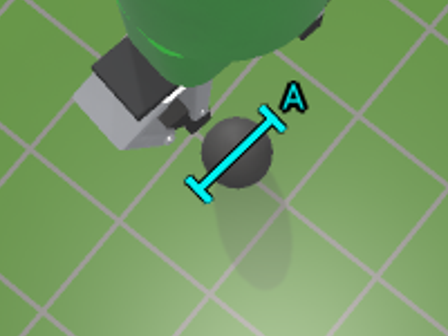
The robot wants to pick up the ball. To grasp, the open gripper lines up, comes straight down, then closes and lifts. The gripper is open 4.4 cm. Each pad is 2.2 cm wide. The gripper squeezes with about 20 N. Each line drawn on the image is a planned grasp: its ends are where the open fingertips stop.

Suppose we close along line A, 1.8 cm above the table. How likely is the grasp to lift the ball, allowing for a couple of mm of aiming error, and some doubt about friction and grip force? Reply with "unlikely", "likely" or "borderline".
likely
